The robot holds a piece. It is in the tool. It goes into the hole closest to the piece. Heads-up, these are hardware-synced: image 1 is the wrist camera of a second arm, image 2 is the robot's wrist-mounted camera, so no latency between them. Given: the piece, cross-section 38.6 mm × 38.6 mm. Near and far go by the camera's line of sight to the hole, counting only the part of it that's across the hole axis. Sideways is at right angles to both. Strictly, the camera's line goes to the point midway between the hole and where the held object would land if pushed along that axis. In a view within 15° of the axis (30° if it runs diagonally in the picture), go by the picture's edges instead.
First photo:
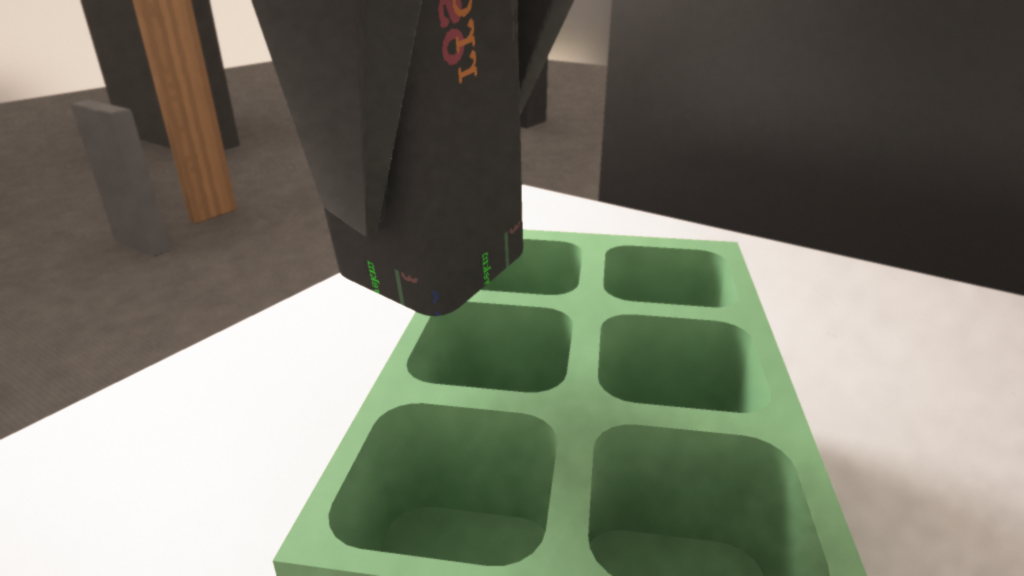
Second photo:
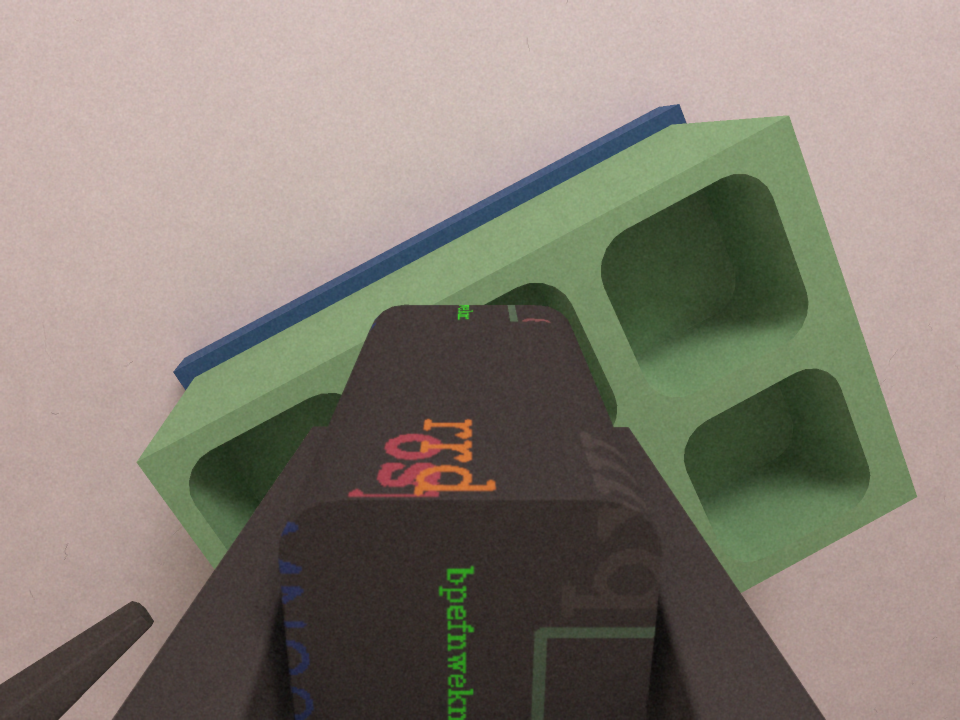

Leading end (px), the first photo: (432, 258)
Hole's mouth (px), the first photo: (493, 341)
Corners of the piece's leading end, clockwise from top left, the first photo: (328, 271), (426, 207), (533, 246), (440, 324)
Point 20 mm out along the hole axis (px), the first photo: (493, 282)
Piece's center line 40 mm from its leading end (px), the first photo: (413, 114)
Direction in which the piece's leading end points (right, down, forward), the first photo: [0.03, 0.79, 0.61]
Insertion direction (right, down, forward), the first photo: [0.00, 0.88, 0.47]
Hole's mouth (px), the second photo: (510, 395)
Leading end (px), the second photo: (471, 400)
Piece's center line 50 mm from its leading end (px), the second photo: (470, 547)
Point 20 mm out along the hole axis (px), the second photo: (528, 424)
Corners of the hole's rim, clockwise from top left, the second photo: (380, 359), (554, 267), (629, 427), (468, 514)
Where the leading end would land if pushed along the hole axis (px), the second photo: (451, 359)
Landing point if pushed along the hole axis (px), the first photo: (438, 353)

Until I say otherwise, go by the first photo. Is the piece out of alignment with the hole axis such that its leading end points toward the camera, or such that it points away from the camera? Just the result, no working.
Away

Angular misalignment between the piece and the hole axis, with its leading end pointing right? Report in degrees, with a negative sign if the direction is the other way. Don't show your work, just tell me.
+3

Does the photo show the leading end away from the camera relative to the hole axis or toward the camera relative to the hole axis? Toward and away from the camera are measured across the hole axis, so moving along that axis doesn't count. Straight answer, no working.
Toward

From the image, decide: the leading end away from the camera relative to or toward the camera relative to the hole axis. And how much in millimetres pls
Toward, 4.6 mm

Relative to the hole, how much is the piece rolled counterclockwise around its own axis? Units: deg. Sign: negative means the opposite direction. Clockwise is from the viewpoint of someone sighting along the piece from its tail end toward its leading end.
-27

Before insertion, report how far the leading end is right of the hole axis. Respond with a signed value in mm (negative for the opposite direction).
-16.2

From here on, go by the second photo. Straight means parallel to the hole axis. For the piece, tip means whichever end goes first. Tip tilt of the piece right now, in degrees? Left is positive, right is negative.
-10°

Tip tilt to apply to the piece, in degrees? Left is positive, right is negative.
+10°
